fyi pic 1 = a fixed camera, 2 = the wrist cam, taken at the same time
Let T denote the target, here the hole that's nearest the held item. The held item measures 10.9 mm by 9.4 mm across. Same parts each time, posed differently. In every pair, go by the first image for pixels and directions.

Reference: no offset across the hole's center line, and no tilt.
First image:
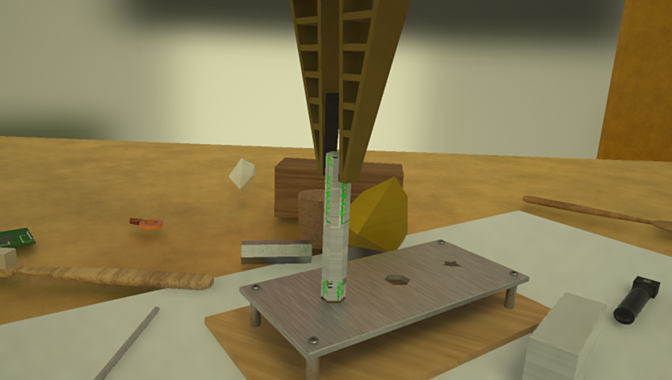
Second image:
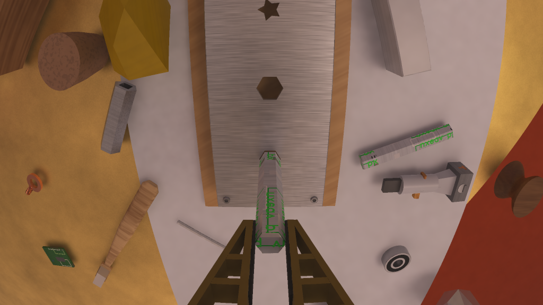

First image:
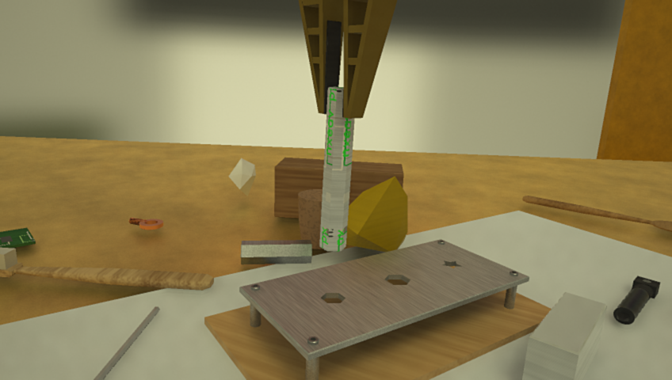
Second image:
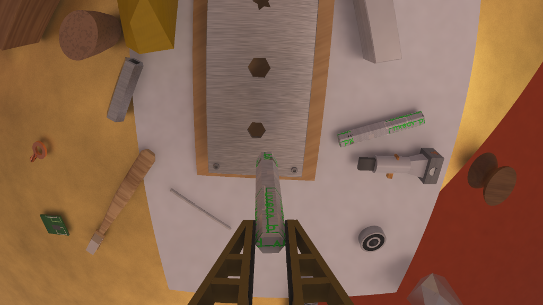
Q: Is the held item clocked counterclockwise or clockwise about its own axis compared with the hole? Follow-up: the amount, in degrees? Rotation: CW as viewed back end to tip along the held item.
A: counterclockwise, 3 degrees

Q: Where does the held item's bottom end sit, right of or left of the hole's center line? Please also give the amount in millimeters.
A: left, 1.1 mm

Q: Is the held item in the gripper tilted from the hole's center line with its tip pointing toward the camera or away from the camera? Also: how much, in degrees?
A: away, 1 degree

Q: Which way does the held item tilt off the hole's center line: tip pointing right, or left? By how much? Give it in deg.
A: left, 1 degree

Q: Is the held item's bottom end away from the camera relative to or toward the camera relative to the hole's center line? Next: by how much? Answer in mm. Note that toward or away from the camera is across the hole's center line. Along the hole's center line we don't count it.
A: toward, 8.8 mm

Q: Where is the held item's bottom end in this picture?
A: [332, 247]
